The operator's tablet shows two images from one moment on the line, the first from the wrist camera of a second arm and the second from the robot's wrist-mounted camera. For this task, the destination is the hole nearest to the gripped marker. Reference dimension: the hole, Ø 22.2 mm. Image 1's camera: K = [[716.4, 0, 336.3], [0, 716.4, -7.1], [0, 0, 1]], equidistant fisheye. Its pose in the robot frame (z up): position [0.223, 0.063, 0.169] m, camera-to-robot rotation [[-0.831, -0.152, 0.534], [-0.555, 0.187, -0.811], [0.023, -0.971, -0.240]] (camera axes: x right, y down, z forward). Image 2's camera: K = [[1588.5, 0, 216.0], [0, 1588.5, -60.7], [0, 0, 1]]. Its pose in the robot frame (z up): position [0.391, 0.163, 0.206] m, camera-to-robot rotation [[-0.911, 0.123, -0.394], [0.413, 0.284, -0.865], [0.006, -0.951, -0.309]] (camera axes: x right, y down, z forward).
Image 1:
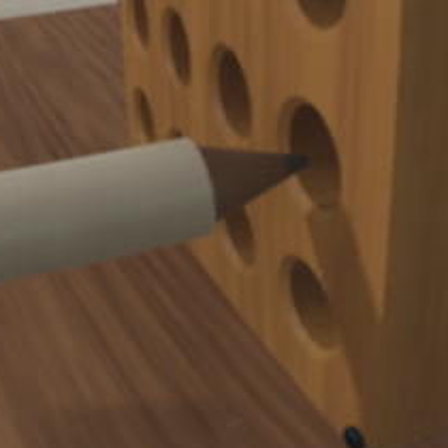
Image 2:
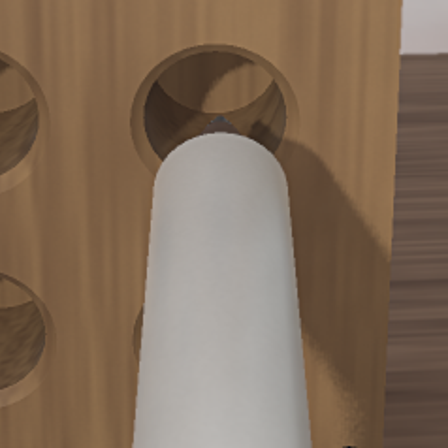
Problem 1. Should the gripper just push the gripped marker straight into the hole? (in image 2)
Yes. It's lined up and straight, so slide it straight in.
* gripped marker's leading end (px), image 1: [307, 159]
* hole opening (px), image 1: [306, 159]
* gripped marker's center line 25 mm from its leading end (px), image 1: [190, 188]
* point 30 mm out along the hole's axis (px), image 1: [164, 192]
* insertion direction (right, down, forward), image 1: [0.85, -0.11, 0.52]
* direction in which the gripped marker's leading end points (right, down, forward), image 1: [0.85, -0.11, 0.52]
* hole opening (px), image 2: [215, 123]
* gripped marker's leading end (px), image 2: [220, 121]
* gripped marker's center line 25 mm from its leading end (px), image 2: [220, 197]
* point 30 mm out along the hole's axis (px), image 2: [215, 215]
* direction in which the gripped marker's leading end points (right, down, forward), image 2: [0.00, -0.31, 0.95]
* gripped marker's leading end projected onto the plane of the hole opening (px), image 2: [220, 120]
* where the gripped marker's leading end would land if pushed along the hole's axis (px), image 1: [308, 159]
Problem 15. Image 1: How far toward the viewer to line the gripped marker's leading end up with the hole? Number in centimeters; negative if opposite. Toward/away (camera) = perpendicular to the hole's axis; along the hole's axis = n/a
-0.1
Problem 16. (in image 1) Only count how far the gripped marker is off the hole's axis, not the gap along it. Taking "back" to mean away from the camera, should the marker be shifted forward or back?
back
